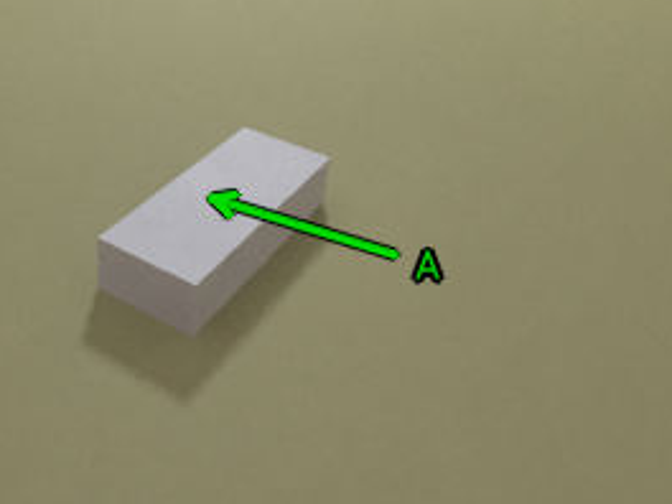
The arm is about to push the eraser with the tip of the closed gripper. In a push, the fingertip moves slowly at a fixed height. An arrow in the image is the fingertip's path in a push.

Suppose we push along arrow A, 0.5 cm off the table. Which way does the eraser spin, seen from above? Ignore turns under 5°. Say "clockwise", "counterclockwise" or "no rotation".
counterclockwise

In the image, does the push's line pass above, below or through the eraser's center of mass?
Above it

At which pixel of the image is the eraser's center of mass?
[221, 218]

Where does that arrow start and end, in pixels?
From [394, 254] to [212, 198]
